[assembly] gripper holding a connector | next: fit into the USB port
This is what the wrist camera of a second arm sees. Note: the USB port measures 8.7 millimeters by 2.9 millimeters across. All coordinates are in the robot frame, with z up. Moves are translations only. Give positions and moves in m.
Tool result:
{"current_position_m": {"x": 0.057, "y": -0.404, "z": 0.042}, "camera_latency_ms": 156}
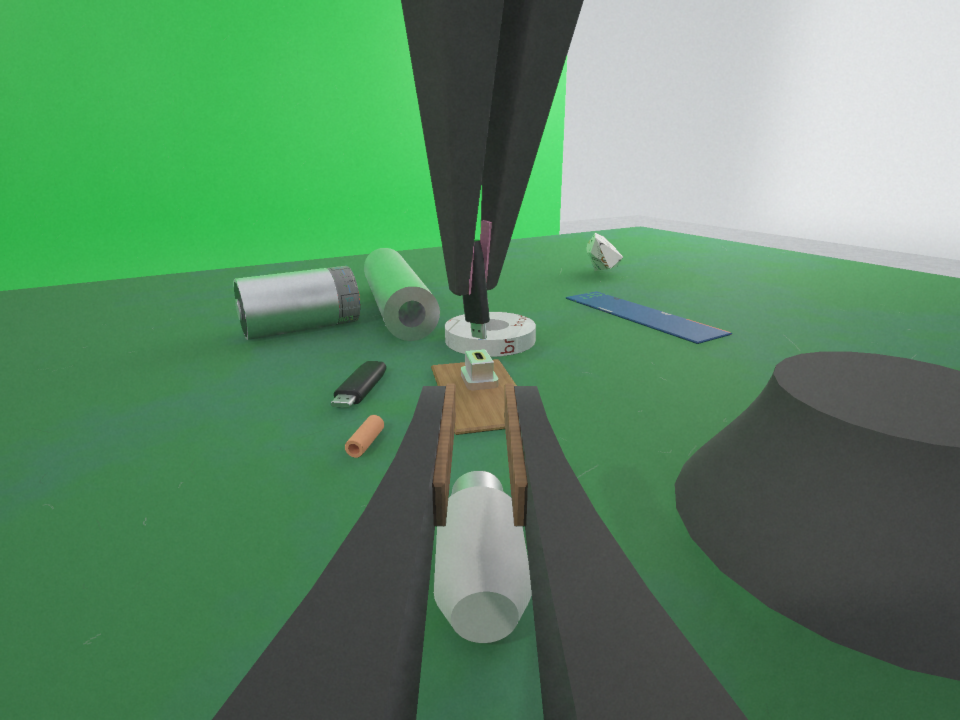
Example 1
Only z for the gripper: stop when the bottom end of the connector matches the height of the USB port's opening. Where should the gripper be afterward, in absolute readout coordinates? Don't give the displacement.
{"x": 0.057, "y": -0.404, "z": 0.033}
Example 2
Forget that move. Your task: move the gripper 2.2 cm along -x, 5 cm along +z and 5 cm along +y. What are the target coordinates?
{"x": 0.035, "y": -0.354, "z": 0.092}
